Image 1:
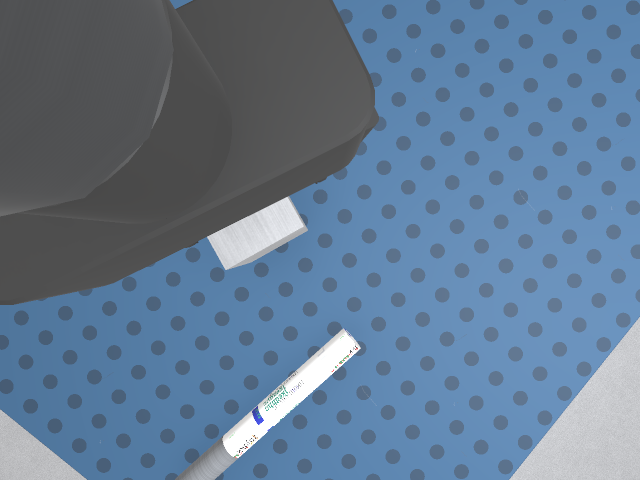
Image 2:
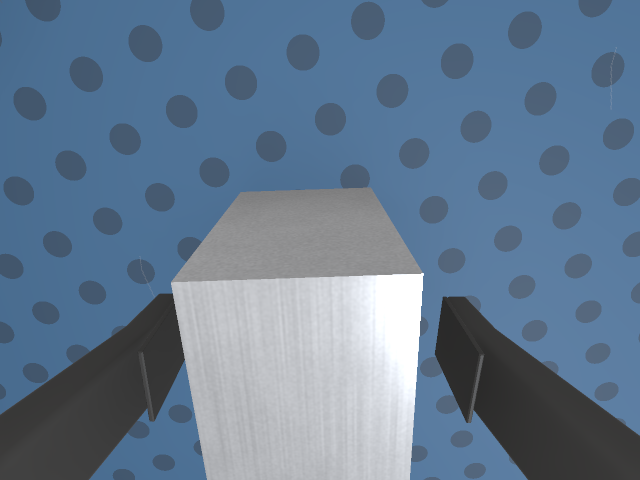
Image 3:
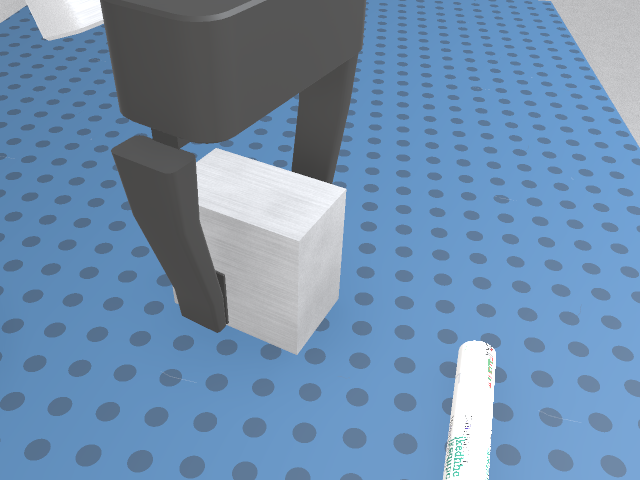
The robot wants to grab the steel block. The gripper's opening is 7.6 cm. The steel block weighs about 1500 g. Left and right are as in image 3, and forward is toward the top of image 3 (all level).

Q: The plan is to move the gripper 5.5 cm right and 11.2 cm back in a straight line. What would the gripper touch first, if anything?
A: The steel block
